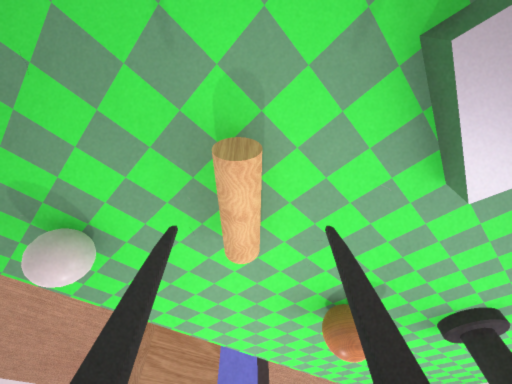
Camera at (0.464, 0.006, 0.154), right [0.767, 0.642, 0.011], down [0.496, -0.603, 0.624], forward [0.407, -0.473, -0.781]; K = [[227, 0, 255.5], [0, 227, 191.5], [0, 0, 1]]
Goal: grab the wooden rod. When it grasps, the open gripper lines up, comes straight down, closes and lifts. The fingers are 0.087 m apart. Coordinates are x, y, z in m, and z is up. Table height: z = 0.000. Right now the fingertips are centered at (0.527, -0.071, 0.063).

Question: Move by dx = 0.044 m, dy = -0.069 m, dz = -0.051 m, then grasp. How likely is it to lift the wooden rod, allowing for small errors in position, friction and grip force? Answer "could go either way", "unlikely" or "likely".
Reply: could go either way

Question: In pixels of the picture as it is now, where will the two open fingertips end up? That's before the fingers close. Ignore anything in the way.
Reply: (198, 245) and (286, 245)
